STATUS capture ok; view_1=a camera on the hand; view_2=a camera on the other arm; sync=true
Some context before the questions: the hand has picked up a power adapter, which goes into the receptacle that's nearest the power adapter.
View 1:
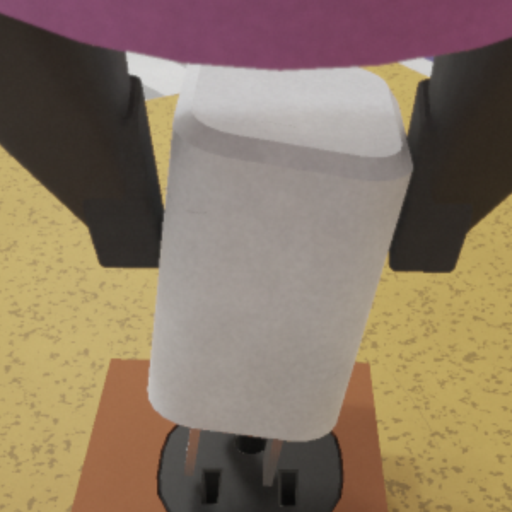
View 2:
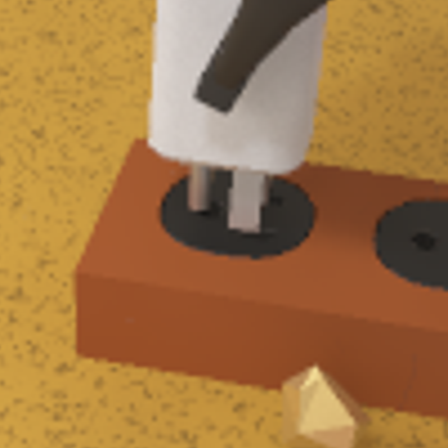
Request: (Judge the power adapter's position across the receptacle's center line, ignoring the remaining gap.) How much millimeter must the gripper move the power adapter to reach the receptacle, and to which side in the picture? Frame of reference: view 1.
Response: 3.4 mm to the right

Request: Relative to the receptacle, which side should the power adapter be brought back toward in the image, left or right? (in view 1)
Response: Right

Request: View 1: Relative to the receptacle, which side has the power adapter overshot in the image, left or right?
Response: Left

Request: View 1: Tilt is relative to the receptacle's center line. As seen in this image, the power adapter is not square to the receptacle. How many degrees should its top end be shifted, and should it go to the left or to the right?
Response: 9 degrees, to the left

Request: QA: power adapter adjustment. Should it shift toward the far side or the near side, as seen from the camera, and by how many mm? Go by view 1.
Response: Near side, 2.2 mm

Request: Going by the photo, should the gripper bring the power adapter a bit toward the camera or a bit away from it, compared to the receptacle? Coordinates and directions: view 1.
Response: A bit toward the camera, 2.2 mm.
